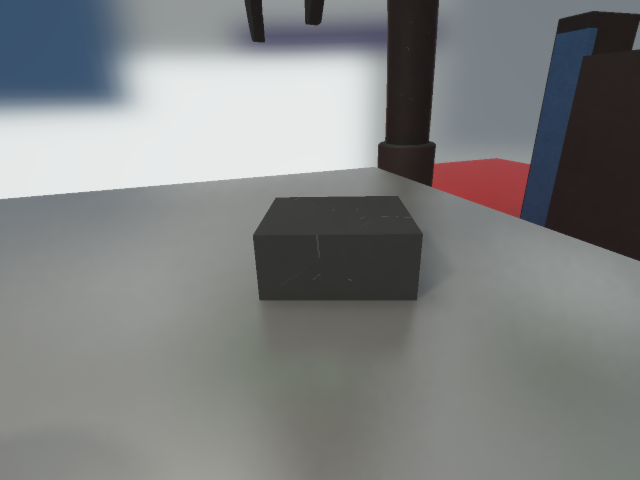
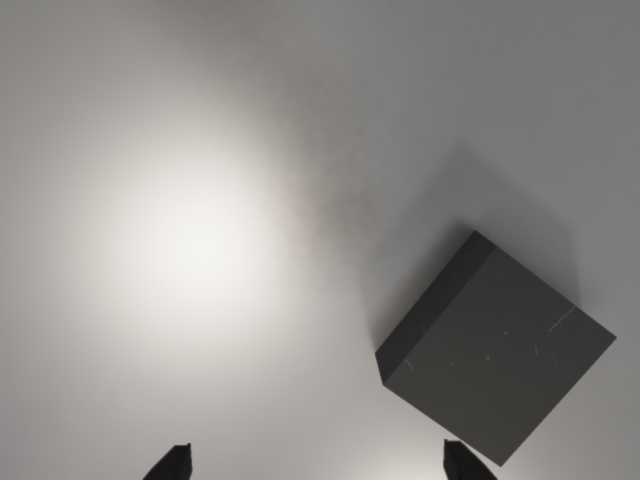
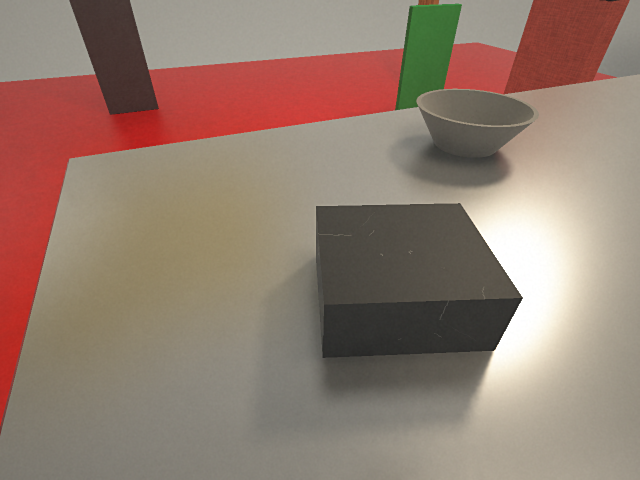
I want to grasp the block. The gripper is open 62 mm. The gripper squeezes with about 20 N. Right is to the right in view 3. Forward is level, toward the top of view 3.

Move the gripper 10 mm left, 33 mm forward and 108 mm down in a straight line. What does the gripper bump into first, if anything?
The block
